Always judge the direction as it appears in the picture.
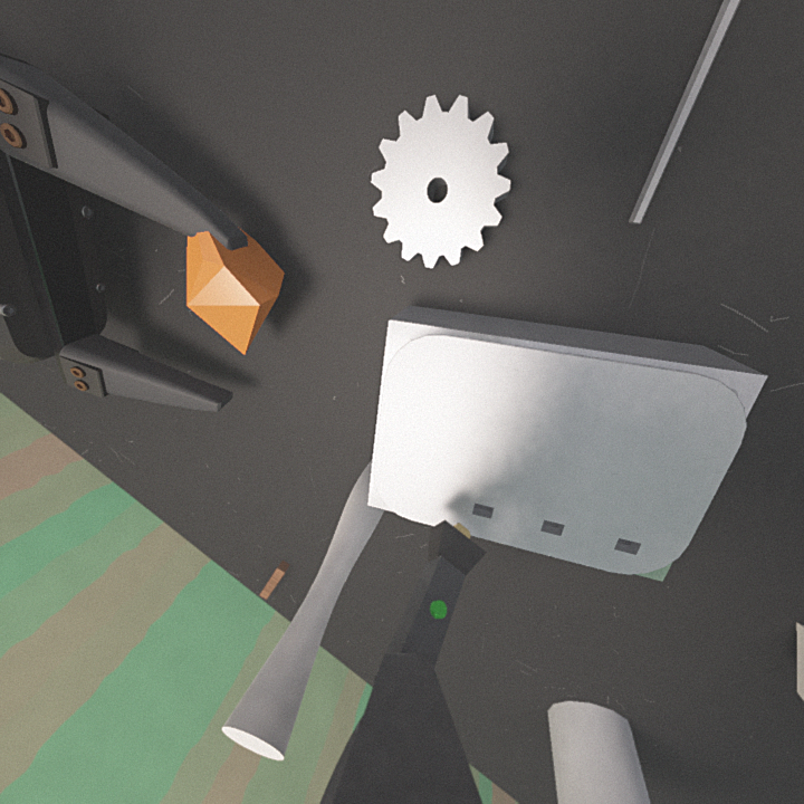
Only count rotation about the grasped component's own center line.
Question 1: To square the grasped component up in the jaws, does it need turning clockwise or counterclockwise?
Counterclockwise

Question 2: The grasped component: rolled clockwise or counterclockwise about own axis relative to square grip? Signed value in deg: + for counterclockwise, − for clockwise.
-31
